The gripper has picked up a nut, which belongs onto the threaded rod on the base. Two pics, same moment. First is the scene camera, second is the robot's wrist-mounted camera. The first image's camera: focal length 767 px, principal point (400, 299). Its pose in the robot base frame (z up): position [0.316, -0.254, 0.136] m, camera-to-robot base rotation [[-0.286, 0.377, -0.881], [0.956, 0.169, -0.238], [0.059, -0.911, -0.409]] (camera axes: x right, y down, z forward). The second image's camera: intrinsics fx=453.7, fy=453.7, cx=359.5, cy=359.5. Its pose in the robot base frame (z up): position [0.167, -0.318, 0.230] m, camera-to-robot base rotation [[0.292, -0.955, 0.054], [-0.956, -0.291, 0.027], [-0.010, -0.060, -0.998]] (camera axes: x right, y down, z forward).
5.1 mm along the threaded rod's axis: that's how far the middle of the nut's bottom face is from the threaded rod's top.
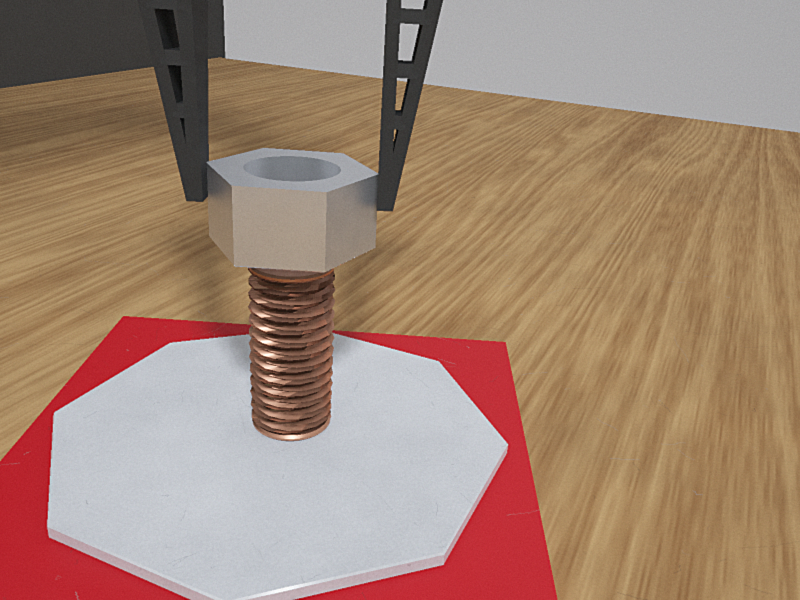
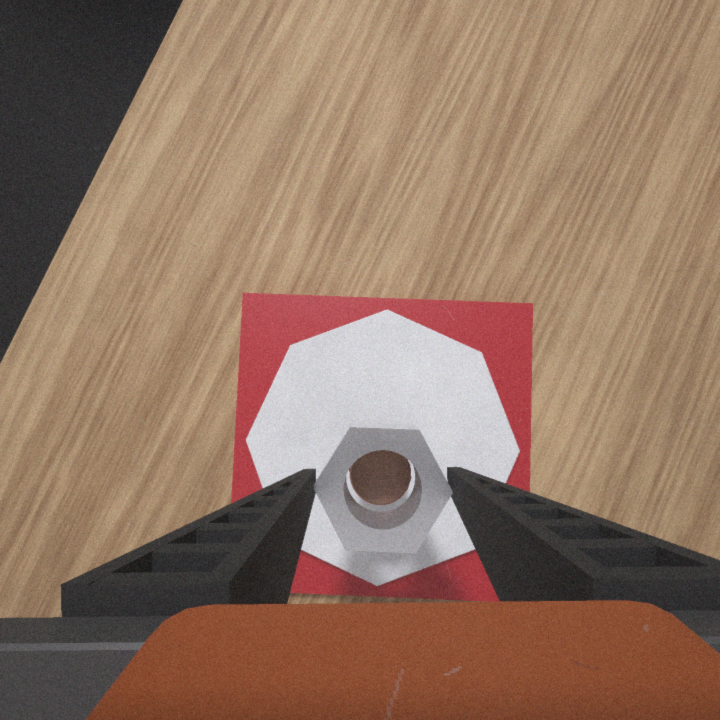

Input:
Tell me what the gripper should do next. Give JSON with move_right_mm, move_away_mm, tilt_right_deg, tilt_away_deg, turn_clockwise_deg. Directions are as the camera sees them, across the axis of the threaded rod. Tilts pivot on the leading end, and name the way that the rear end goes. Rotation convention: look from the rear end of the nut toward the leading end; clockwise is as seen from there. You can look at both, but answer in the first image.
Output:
{"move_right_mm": -0.1, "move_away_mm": 0.0, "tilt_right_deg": 0, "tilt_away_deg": 0, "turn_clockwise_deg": 0}
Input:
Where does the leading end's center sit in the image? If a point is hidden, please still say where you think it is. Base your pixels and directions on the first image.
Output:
(292, 243)
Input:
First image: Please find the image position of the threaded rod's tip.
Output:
(291, 260)
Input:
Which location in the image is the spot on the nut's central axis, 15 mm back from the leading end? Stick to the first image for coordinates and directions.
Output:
(292, 188)
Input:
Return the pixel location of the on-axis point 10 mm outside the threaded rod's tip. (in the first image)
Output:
(291, 225)
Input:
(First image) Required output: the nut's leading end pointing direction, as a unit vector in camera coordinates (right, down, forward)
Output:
[-0.06, 0.91, 0.41]
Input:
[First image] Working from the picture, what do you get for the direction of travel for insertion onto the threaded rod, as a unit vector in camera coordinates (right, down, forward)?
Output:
[-0.06, 0.91, 0.41]
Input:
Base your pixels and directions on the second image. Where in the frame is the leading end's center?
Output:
(380, 476)
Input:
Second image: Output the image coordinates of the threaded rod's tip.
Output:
(380, 474)
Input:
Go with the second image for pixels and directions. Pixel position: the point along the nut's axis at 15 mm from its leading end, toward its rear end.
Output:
(382, 485)
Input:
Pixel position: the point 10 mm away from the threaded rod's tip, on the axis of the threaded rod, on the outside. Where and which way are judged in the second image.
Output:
(381, 479)
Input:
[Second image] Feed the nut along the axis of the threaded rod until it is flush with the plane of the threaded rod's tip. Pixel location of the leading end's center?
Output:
(380, 474)
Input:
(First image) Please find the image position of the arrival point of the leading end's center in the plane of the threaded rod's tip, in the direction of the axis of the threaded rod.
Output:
(292, 260)
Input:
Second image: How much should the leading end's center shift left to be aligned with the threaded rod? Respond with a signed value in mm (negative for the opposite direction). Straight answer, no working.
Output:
-0.1
